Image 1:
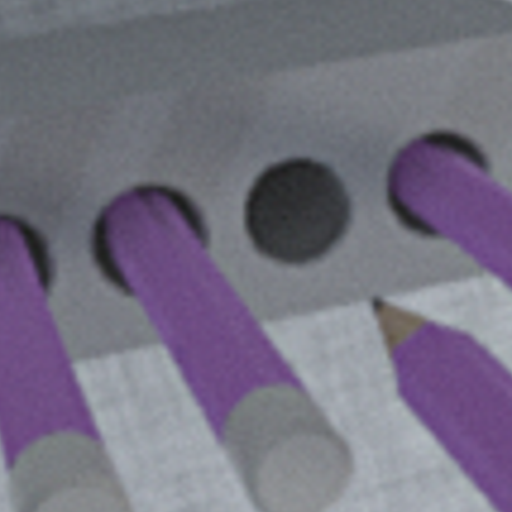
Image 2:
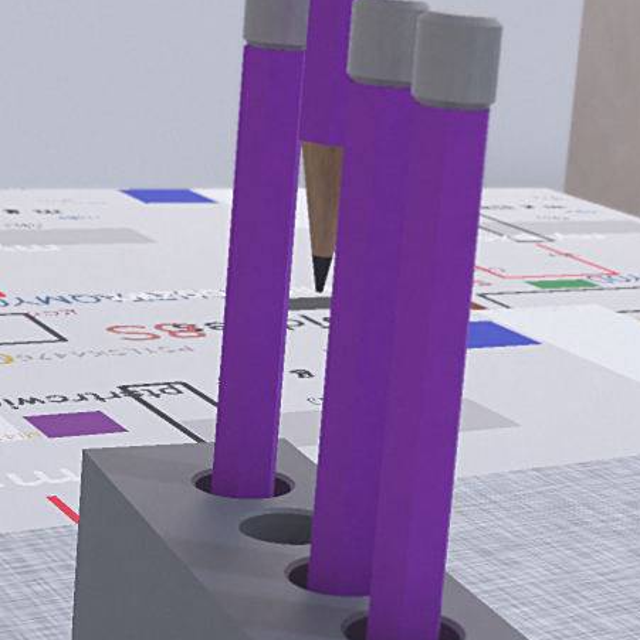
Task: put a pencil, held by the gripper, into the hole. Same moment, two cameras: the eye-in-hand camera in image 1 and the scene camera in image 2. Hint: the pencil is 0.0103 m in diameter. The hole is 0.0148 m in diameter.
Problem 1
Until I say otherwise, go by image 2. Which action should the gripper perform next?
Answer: It's lined up and straight, so guide it straight in.
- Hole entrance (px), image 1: (298, 212)
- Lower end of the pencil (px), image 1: (374, 301)
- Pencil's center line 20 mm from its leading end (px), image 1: (428, 358)
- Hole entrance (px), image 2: (290, 525)
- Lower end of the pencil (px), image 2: (319, 291)
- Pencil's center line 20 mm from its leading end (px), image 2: (331, 154)
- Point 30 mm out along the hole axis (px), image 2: (306, 327)
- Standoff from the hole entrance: 0.0353 m
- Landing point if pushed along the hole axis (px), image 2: (300, 525)
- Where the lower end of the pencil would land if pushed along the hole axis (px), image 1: (298, 222)

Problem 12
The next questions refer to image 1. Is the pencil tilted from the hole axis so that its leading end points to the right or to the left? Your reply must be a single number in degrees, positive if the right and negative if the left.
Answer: 0
